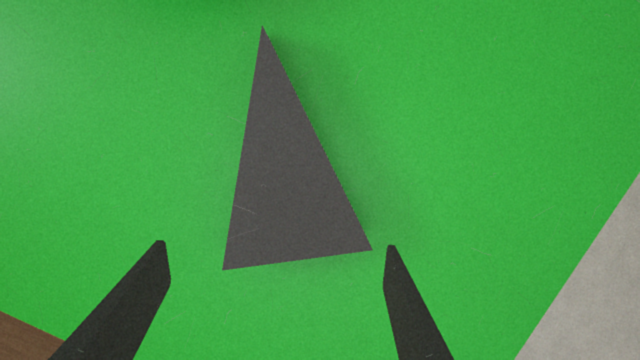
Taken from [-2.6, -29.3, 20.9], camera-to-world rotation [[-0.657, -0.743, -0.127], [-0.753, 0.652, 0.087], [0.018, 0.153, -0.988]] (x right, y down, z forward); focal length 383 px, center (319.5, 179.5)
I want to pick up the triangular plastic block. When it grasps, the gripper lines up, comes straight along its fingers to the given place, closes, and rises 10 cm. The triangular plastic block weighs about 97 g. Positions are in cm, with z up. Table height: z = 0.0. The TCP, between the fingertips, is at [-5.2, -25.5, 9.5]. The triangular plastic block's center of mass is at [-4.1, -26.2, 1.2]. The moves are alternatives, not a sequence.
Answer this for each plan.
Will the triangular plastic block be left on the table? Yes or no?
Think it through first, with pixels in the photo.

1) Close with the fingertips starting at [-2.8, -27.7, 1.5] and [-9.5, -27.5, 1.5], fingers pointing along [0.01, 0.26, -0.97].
Open fingertips: [291, 144] and [372, 242]
Their height above the table: 1.5 cm
Way in: a finger hits the triangular plastic block at [303, 130].
Answer: Yes

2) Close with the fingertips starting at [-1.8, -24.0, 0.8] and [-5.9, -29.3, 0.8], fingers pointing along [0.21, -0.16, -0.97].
Open fingertips: [227, 176] and [353, 167]
Their height above the table: 0.8 cm
Way in: clear.
The fingers overlap it by 2.0 cm from their tips.
Width at the pads: 5.6 cm
Once gripped, the pads press on it about 20° from head-on.
Weight: about 97 g
Center of mass: [287, 182]
The pads can hold that.
Answer: No

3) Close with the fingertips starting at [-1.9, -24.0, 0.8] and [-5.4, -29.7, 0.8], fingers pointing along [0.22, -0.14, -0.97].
Open fingertips: [228, 176] and [353, 155]
Their height above the table: 0.8 cm
Way in: clear.
The fingers overlap it by 1.9 cm from their tips.
Width at the pads: 5.4 cm
Once gripped, the pads press on it about 20° from head-on.
Weight: about 97 g
Center of mass: [287, 182]
The pads can hold that.
Answer: No
